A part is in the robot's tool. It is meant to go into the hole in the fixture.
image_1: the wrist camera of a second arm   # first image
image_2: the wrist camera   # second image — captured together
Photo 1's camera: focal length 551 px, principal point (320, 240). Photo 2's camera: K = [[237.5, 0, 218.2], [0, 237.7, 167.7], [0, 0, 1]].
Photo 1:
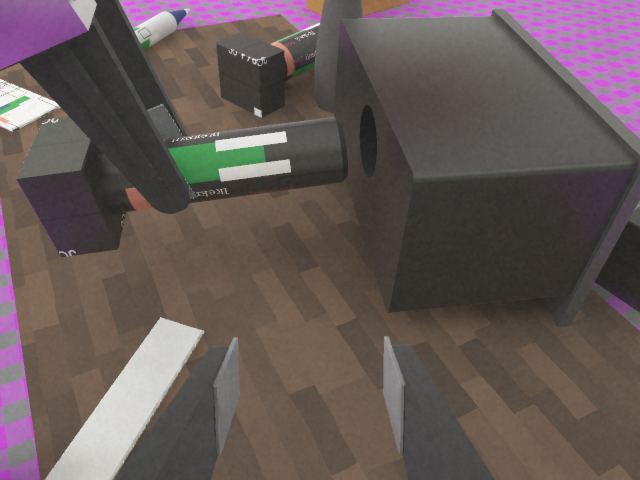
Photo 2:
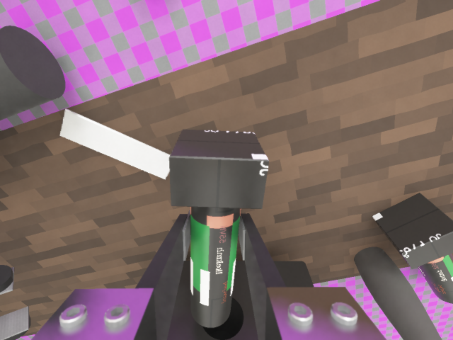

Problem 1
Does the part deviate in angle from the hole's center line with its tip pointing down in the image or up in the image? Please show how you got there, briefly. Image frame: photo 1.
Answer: Tip at (343, 149)
50 mm back along its center line: (204, 168)
If it were straight, that would be at (201, 156)
The difference has a component of 11.4 px down in the image
At about 2.9 px/mm, that's 11.4 / 2.9 = 3.9 mm
Its tail end leans asin(3.9 / 50) = 4° that way, so its tip points up in the image
So: up
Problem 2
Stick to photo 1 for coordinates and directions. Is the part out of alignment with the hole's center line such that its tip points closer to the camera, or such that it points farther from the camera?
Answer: closer
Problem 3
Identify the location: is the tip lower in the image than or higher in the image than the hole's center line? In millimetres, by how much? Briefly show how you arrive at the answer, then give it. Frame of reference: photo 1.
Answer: Tip at (343, 149), hole at (367, 141)
Gap along the axis ≈ 10.6 mm
Pushed straight in, it lands at (372, 147)
Its miss has a component of 6.2 px down in the image
Scale that way ≈ 2.77 px/mm
Offset = 6.2 / 2.77 = 2.2 mm
So: 2.2 mm lower
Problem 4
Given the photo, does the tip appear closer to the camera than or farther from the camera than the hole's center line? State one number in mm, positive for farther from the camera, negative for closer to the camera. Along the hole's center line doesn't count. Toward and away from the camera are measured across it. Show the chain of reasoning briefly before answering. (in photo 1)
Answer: Photo 1: tip at (343, 149), hole at (367, 141)
Photo 2: tip at (210, 309), hole at (222, 315)
Let g be the gap along the axis, d the offset away from photo 1's camera, and s the offset downward in photo 1
s ≈ 2.2 mm
In photo 1 it looks 8.6 mm out along the axis: 0.97 g + 0.23 d = 8.6
In photo 2 it looks -6.9 mm across the axis (right is positive): 0.8 d - 0.6 s = -6.9
Solving: g = 10.5 mm, d = -7.0 mm
So: -7.0
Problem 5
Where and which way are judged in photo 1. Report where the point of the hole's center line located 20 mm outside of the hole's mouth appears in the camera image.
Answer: (314, 144)
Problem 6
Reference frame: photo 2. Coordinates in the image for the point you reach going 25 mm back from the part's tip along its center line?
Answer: (212, 279)
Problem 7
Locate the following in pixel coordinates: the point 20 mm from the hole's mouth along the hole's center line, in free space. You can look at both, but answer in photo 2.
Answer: (222, 297)
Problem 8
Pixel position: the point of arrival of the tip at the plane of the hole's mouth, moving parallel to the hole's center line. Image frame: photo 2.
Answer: (210, 318)
